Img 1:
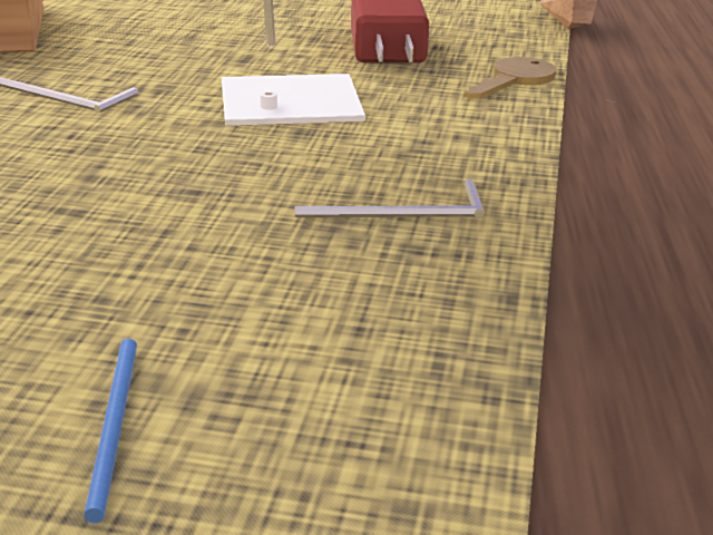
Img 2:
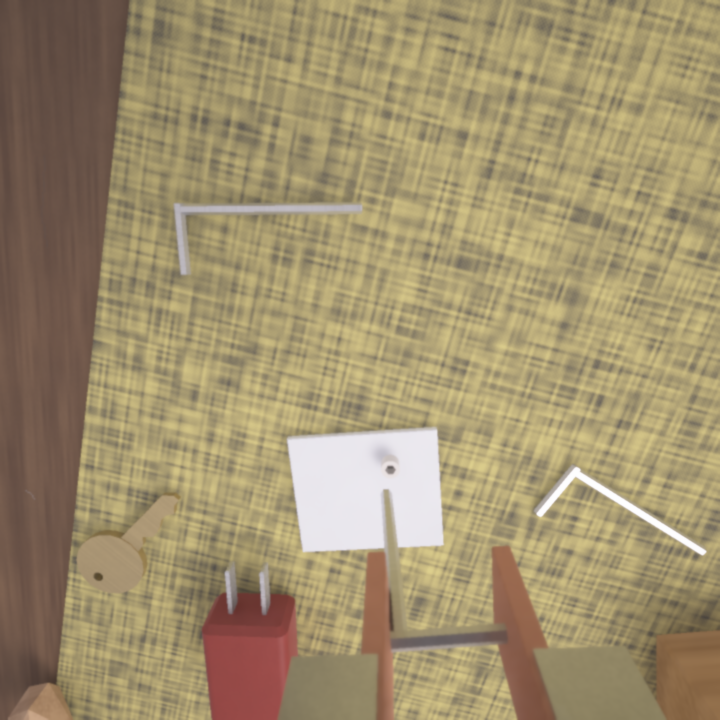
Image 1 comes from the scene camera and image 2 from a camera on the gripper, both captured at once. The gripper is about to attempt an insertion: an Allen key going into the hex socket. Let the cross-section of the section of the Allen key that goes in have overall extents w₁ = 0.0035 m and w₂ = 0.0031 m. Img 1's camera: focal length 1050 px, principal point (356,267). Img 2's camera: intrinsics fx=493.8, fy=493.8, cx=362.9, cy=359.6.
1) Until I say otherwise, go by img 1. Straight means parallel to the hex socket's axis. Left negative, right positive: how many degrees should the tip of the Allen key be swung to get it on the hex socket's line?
-3°

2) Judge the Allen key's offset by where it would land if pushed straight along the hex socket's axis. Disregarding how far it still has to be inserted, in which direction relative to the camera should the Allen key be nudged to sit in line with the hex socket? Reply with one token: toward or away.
away

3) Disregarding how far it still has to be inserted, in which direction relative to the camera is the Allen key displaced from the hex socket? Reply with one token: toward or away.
toward

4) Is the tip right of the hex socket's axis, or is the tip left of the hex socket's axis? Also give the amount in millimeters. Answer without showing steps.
1 mm right
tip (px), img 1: (271,44)
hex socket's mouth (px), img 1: (268,93)
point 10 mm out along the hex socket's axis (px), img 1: (268,68)
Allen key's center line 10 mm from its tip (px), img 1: (269,18)
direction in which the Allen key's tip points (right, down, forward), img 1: [0.02, 0.84, 0.54]
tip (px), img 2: (386,493)
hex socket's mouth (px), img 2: (390,470)
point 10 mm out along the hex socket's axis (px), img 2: (390,484)
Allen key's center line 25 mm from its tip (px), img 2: (390,539)
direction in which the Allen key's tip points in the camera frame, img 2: [0.00, -0.22, 0.98]
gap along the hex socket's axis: 20 mm
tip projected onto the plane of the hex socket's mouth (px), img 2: (386,462)
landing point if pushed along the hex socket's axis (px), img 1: (272,96)

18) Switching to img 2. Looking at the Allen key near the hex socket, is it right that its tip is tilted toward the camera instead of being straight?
No

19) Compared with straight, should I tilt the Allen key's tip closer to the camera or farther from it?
Closer to the camera.
